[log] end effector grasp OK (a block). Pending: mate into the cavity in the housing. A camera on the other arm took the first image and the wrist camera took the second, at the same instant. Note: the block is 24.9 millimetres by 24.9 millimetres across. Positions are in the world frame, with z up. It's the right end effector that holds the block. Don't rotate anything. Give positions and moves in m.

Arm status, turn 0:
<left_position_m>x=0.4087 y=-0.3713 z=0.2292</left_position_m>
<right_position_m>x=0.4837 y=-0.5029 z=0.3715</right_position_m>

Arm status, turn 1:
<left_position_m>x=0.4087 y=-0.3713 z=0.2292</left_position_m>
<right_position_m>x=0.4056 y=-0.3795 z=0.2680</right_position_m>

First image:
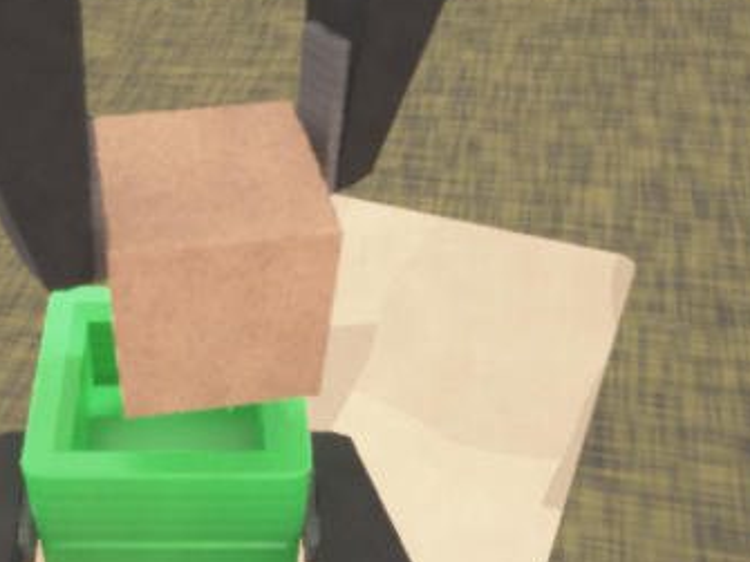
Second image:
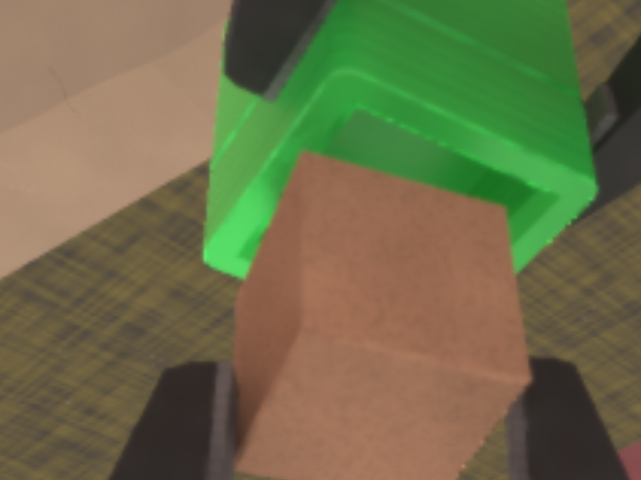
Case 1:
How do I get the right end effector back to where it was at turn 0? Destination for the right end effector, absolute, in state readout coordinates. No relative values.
x=0.4837 y=-0.5029 z=0.3715
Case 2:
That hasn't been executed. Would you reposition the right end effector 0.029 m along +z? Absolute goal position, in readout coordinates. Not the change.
x=0.4056 y=-0.3795 z=0.2970
